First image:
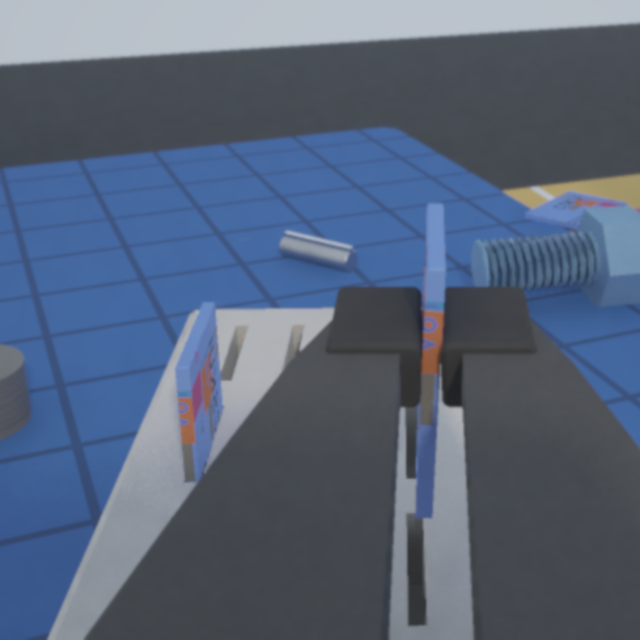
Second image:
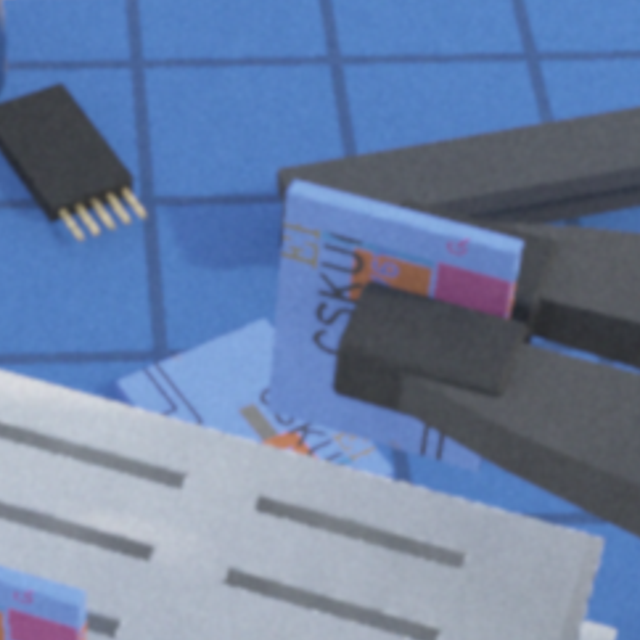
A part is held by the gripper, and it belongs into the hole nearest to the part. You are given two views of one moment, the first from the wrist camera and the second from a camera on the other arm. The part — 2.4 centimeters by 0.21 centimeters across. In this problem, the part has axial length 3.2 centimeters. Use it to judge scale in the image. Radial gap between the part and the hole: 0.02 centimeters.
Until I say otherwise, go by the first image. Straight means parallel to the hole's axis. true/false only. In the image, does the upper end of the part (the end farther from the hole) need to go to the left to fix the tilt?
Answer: true
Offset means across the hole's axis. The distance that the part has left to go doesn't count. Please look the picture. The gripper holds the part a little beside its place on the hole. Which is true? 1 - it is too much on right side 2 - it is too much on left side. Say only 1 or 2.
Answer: 1
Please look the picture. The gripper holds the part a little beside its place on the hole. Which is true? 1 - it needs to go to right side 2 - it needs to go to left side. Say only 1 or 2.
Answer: 2
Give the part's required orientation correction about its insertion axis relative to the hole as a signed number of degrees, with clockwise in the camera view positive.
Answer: -2°
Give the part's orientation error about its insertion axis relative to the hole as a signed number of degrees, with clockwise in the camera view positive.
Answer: 2°
